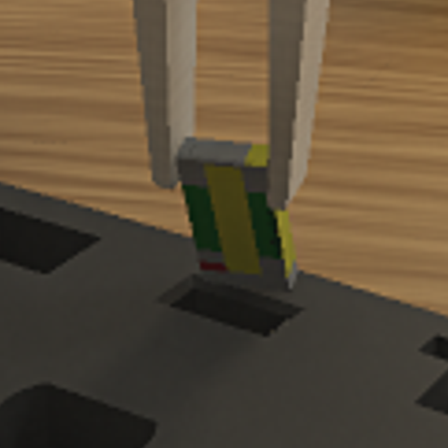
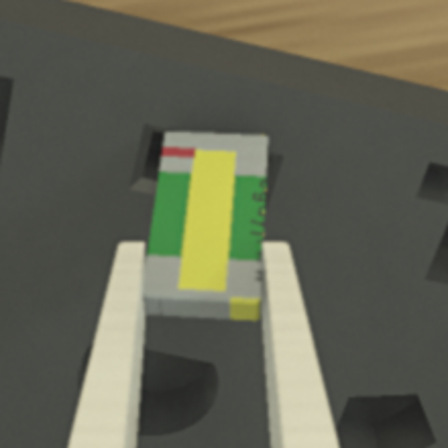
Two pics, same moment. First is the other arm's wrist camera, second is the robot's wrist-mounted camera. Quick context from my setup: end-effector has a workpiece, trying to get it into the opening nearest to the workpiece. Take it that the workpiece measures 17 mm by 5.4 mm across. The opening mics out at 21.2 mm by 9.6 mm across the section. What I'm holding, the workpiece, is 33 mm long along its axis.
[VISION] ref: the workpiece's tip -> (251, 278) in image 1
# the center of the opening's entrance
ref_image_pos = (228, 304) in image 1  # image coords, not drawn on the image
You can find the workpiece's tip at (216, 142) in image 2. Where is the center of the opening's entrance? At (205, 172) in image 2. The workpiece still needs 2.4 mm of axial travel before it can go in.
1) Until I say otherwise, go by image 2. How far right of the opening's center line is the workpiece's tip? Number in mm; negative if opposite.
1.7

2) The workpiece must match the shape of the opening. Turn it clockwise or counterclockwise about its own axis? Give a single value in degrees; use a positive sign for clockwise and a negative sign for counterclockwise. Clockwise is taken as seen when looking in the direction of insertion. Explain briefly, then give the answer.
Across its leading end, its midline runs from (169, 140) to (264, 145)
Matched to the opening, that would run from (170, 133) to (262, 152)
So it's rolled about 14° counterclockwise
=> 14

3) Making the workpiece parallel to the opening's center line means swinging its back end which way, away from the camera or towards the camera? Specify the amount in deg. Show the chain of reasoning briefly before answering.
If it were straight, the workpiece would be seen about 26° from end-on
It's seen about 47° from end-on
Its back end leans 47 - 26 = 21° away from the camera, so its leading end points towards the camera
=> Towards, 21°

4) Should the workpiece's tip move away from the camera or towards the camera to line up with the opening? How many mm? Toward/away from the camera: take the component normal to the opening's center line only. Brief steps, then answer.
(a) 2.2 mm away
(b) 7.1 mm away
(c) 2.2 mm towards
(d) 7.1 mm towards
Image 2: leading end at (216, 142), opening at (205, 172)
Image 1: leading end at (251, 278), opening at (228, 304)
Let g be the gap along the axis, d the offset away from image 2's camera, and s the offset to the right in image 2
s ≈ 1.7 mm
In image 2 it looks -5.1 mm out along the axis: 0.47 g + 0.88 d - 0.01 s = -5.1
In image 1 it looks 5.0 mm out along the axis: 0.87 g - 0.45 d - 0.17 s = 5.0
Solving: g = 2.4 mm, d = -7.1 mm
=> b

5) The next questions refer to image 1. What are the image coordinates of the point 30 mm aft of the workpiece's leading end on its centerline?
(227, 162)

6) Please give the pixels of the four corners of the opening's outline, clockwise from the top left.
(166, 299), (194, 279), (291, 309), (264, 330)

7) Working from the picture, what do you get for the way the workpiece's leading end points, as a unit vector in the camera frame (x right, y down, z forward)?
[0.12, 0.55, 0.83]

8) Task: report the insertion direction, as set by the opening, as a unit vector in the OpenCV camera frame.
[-0.04, 0.79, 0.61]

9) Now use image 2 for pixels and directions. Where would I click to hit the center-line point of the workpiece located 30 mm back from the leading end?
(202, 291)

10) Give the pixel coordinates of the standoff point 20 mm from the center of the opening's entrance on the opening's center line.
(202, 233)

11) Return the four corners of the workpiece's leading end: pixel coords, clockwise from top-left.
(169, 131), (264, 135), (263, 153), (170, 149)

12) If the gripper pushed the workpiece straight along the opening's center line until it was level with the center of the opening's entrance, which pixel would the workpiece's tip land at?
(217, 136)

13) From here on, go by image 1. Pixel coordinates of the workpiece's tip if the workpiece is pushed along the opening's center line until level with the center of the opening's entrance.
(250, 289)

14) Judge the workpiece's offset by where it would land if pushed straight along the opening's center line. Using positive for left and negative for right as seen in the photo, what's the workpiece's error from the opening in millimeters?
-4.0 mm

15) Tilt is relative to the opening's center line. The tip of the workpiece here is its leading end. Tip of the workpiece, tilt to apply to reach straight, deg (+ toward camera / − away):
19°
